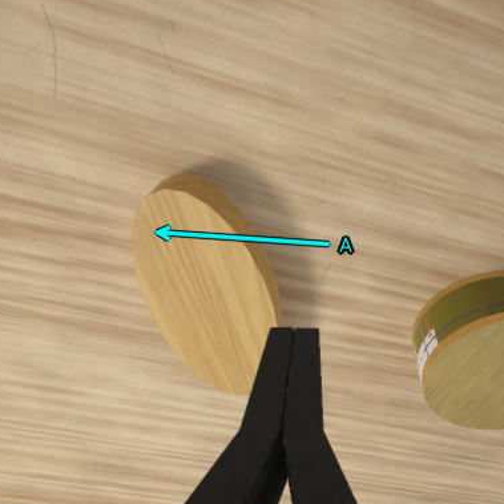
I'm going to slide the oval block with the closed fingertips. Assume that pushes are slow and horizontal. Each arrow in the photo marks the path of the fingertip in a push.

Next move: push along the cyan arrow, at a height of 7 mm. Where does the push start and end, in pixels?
From (328, 244) to (157, 232)

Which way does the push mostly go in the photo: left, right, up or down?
left

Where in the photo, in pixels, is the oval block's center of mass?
(216, 301)

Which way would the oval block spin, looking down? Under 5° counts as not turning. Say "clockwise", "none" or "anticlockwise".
anticlockwise
